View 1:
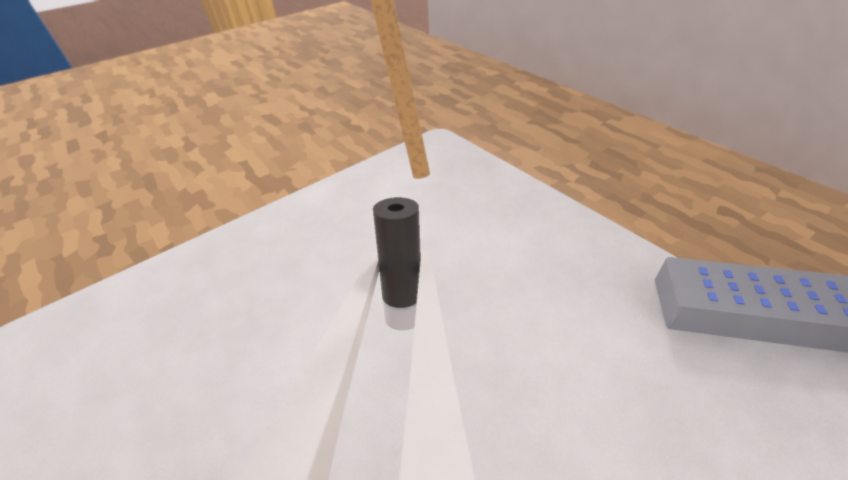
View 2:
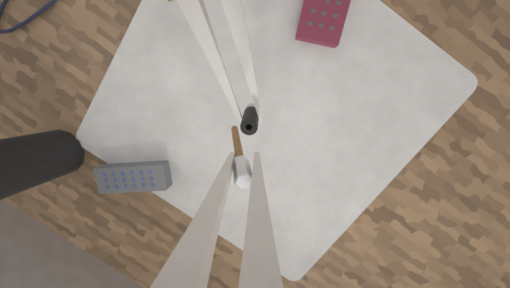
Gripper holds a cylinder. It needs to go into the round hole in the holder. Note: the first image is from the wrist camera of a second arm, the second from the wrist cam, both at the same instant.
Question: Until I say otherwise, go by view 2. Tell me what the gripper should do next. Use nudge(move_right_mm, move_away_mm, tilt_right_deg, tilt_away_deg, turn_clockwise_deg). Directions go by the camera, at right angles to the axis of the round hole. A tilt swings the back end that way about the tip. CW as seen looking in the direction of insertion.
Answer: nudge(10.0, 1.0, -9, 4, 0)
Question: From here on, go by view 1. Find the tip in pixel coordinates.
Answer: (421, 175)
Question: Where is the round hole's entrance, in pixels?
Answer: (395, 207)
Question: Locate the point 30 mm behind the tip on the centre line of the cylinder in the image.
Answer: (393, 52)
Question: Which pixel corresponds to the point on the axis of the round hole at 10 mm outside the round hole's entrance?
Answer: (393, 175)
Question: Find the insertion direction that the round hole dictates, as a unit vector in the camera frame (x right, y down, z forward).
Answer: [0.02, 0.84, 0.55]
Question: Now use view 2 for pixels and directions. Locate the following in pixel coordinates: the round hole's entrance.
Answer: (248, 127)
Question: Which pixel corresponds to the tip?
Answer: (234, 128)
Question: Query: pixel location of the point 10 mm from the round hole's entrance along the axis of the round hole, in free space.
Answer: (248, 132)
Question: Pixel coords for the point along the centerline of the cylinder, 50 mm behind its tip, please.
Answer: (240, 160)
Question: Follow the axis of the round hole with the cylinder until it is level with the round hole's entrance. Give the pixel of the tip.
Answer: (236, 122)
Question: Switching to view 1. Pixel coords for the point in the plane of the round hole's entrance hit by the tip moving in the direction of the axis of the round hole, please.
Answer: (422, 217)
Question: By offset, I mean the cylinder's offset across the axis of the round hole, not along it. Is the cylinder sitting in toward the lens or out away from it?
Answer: in
